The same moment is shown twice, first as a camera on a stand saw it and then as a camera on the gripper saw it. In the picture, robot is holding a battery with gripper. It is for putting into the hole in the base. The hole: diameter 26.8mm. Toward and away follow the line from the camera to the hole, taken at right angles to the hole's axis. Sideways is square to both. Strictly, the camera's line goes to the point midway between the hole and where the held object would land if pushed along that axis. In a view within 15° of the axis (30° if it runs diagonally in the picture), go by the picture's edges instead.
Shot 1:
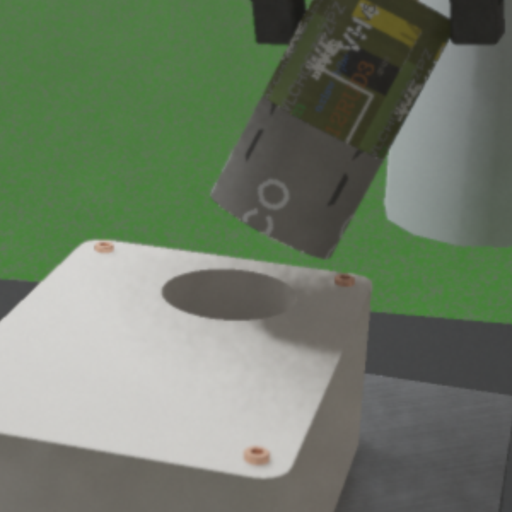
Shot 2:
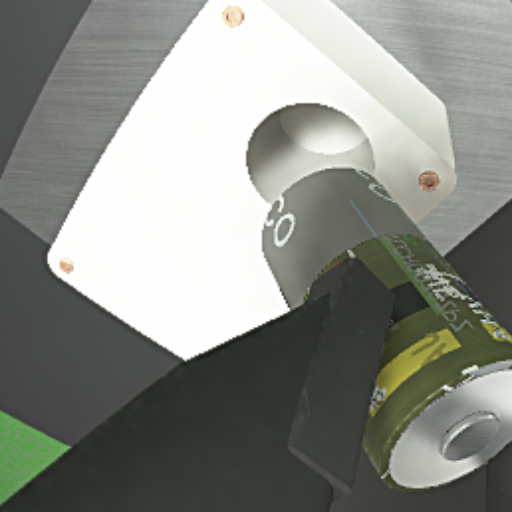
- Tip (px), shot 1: (269,227)
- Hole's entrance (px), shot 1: (228,293)
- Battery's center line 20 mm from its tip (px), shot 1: (319,134)
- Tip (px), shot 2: (327,228)
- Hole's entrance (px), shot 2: (309,164)
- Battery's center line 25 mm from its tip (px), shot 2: (384,315)
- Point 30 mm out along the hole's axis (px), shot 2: (285,249)
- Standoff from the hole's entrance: 15.1 mm
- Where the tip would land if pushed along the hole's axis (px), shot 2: (334,188)
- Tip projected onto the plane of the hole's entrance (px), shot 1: (265,300)

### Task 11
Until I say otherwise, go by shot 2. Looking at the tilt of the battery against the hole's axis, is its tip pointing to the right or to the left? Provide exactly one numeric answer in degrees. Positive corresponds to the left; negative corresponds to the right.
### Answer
26

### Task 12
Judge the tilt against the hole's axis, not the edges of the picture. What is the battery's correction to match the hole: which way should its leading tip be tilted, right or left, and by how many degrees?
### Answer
Right, 26 degrees

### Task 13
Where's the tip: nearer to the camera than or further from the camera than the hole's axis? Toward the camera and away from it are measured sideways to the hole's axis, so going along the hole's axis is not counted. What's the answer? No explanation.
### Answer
Further

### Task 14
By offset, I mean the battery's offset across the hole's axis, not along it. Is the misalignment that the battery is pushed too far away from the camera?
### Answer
Yes

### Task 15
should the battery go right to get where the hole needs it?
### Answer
no

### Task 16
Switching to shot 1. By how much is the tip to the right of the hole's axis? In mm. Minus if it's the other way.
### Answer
7.1

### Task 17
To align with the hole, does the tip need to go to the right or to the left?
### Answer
Left

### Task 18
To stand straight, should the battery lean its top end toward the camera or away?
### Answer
toward

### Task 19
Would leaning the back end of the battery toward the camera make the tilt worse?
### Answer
No
